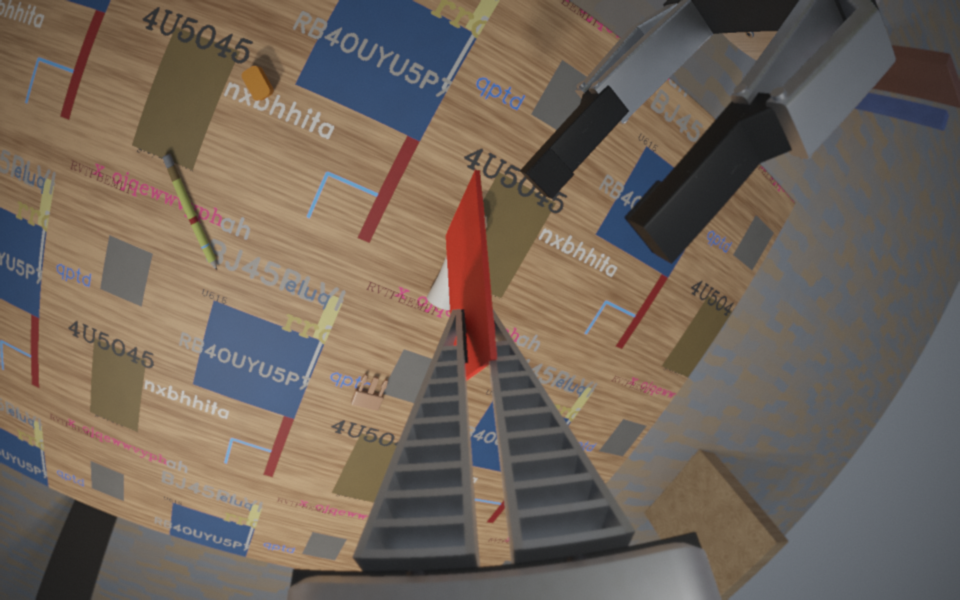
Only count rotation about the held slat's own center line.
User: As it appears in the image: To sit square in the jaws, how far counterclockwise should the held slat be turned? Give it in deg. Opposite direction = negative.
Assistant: 16
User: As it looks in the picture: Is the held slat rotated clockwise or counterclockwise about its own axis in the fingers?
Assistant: clockwise
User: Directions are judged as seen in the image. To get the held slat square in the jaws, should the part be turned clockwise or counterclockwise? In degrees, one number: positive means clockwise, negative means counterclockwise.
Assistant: -16
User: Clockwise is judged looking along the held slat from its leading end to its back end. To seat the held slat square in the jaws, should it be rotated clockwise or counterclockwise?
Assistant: clockwise
